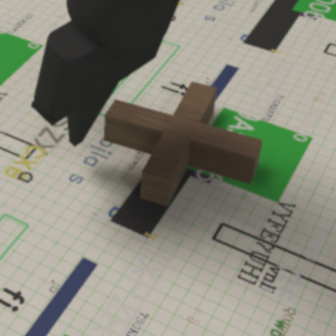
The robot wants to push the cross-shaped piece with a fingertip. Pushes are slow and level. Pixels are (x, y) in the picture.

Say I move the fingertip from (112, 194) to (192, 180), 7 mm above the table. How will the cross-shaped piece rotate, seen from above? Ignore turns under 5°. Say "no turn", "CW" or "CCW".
CCW
